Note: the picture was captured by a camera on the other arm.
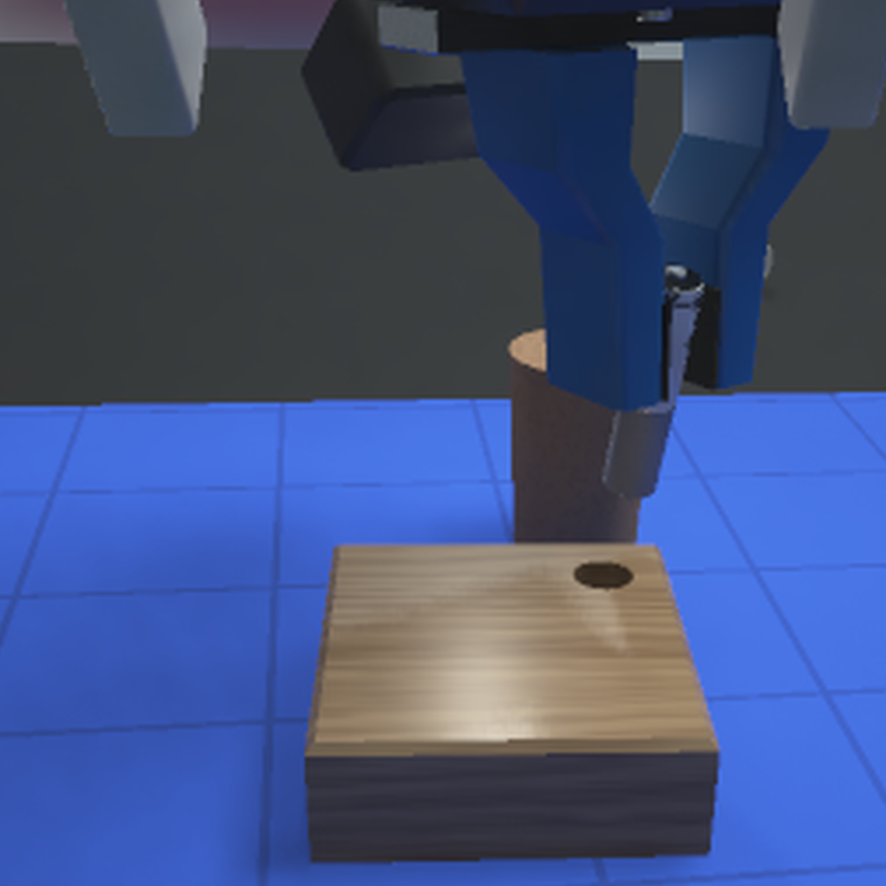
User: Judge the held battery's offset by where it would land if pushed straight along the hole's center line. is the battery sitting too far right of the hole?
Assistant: yes
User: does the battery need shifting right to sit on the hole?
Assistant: no
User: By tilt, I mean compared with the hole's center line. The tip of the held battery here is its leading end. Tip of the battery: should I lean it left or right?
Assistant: Right.
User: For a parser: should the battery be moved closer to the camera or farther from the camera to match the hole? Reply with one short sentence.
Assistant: It should be moved closer to the camera.
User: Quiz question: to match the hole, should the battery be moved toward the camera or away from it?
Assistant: Toward it
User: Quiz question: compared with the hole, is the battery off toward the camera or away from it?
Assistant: Away from it
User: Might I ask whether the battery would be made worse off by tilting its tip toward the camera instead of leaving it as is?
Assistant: No
